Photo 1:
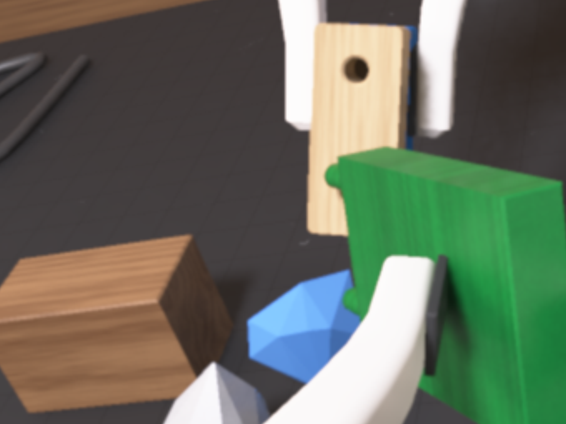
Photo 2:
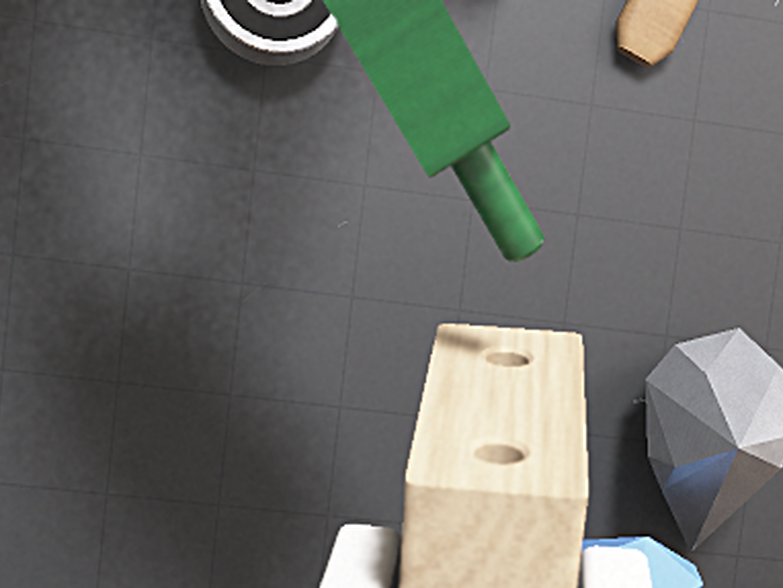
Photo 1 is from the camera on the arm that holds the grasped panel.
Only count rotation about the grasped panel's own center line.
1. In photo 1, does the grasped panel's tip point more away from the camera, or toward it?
Away

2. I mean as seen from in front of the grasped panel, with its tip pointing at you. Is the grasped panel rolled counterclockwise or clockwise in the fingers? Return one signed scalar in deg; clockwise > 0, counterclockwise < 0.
11.3

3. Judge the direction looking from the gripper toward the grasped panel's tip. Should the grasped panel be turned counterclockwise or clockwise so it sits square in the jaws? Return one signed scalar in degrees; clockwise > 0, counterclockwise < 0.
11.3

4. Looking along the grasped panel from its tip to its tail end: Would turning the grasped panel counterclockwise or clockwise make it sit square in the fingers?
Counterclockwise
